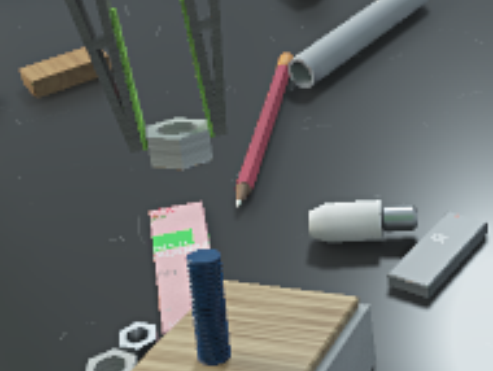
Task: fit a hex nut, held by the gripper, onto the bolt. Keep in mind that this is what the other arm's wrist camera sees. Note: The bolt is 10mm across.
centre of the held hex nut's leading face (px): (181, 158)
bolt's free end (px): (203, 255)
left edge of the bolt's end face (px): (185, 257)
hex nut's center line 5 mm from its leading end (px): (179, 140)
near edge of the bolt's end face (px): (203, 262)
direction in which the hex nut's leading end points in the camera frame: [0.06, 0.89, 0.45]
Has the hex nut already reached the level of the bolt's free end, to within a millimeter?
no
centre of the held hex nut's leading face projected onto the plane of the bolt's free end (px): (192, 252)
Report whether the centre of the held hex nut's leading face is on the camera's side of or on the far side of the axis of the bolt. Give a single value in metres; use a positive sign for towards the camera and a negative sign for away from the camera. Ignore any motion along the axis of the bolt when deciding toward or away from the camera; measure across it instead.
-0.0025
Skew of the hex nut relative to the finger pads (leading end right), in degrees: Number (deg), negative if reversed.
-5
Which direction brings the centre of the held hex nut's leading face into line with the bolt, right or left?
right
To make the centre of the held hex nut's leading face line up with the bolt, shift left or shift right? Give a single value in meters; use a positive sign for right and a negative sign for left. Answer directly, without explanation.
0.0027
